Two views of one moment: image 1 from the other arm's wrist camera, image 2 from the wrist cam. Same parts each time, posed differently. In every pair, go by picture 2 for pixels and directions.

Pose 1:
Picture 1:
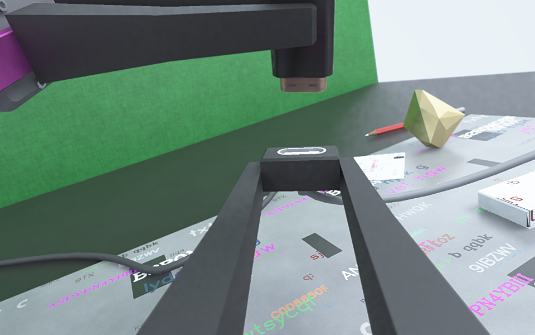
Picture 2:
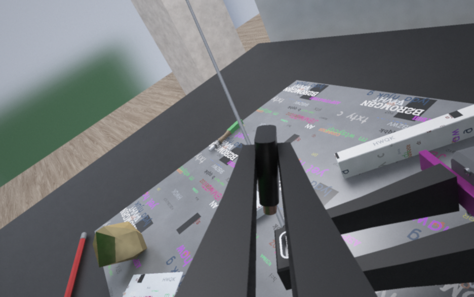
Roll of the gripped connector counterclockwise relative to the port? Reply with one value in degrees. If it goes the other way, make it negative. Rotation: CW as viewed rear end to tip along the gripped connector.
-4

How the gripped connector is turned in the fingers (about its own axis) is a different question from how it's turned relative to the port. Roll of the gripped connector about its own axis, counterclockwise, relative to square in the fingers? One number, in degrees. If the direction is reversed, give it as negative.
-4

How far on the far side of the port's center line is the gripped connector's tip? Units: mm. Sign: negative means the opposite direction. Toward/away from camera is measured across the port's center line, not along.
2

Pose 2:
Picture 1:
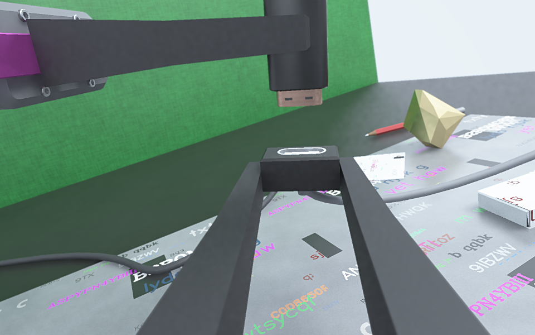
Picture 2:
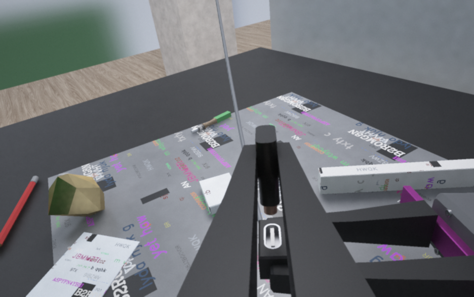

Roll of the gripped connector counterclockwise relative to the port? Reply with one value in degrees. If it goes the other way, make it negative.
0

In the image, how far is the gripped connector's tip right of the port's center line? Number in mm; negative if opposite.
0

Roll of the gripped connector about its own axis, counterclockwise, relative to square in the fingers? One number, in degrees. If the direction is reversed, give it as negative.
0

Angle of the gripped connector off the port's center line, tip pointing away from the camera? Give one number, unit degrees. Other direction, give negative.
0

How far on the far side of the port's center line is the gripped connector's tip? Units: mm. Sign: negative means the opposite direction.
0

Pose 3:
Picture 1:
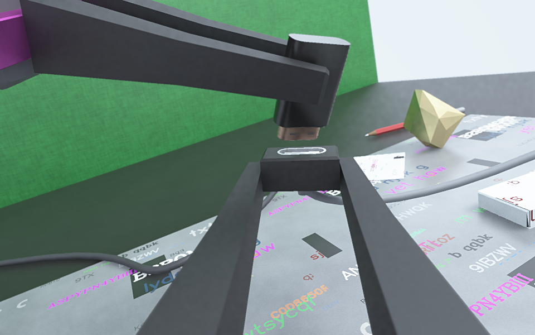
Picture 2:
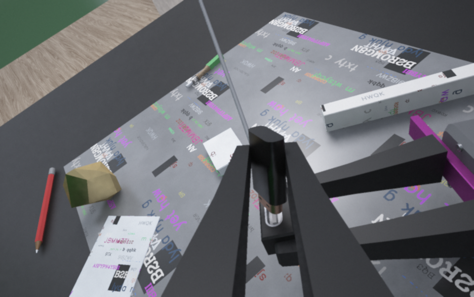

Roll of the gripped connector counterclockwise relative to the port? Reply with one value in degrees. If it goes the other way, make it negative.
28

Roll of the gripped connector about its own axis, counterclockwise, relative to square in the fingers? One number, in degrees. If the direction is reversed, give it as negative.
28

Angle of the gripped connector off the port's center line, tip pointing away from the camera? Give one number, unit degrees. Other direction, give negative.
-13

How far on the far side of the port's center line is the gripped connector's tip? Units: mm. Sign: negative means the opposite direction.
-2

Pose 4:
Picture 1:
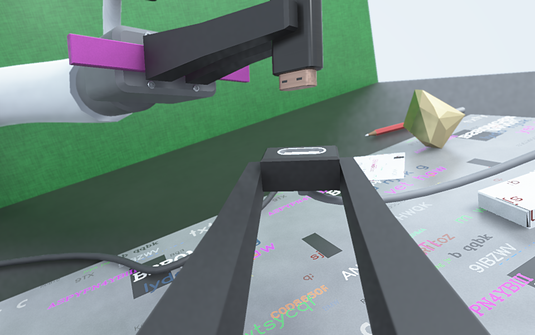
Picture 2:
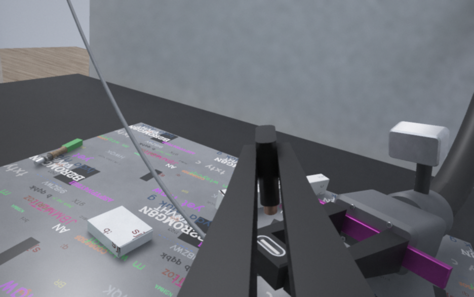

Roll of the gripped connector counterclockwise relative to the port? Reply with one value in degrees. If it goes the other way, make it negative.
-38

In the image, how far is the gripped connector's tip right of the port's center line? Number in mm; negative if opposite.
-3

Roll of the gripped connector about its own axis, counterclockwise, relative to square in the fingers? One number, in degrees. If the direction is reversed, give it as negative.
0

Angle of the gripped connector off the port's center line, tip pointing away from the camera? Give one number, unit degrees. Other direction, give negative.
10

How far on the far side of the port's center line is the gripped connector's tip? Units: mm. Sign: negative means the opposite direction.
-4

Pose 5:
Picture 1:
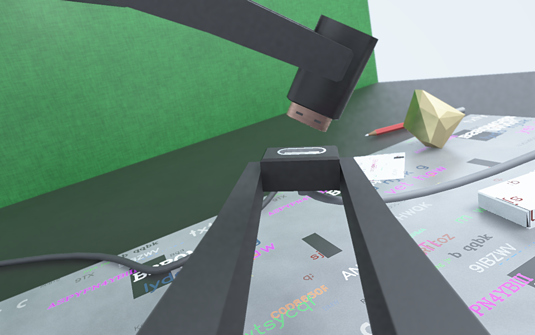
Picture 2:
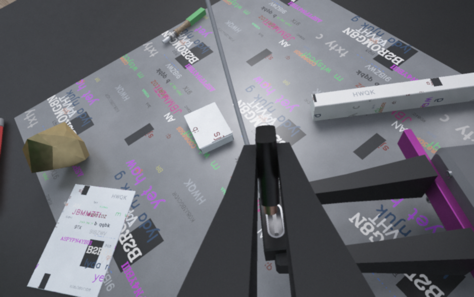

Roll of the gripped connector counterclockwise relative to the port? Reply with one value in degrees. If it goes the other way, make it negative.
-3

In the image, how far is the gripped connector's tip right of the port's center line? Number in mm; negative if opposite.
-2

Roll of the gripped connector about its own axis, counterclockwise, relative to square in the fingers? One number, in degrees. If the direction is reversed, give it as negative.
0

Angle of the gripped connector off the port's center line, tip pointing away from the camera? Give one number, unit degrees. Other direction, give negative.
-26

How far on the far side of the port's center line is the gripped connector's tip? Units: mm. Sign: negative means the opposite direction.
3

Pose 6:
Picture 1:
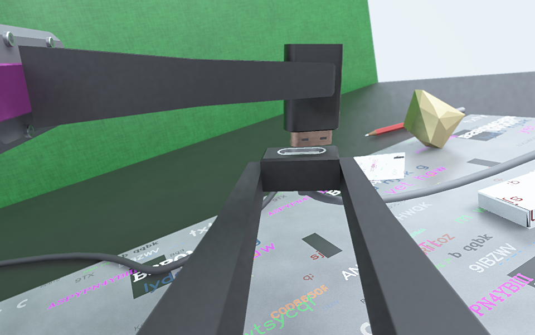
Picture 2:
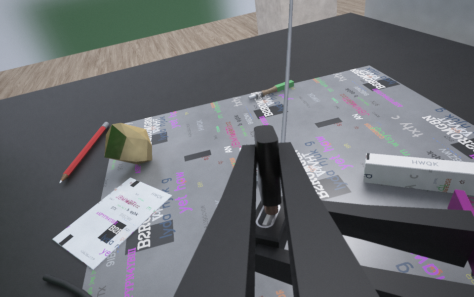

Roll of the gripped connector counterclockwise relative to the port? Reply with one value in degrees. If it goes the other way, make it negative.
24

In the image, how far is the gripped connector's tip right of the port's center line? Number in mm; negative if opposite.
1

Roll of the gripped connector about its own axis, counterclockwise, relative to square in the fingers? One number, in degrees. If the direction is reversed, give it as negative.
6

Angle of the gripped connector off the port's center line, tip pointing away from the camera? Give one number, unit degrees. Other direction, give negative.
-4

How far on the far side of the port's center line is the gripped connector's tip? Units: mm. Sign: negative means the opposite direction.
4
